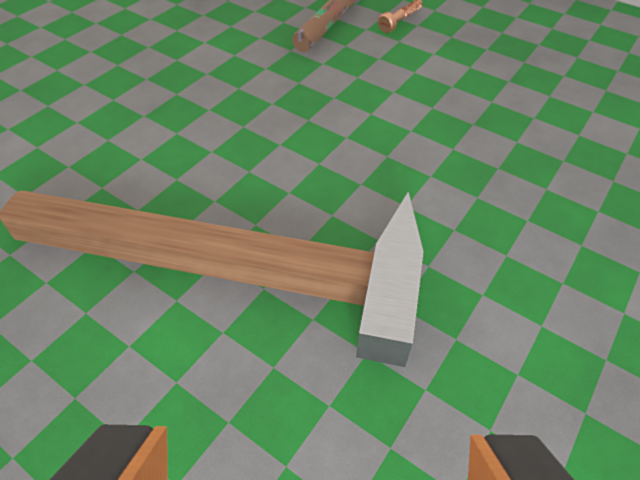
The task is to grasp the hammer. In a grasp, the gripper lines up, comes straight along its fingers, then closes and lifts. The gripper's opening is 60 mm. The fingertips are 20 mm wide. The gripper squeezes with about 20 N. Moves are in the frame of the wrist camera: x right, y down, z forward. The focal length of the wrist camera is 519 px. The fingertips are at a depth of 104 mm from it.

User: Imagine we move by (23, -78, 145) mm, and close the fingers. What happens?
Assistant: The fingers miss it, and close on air.
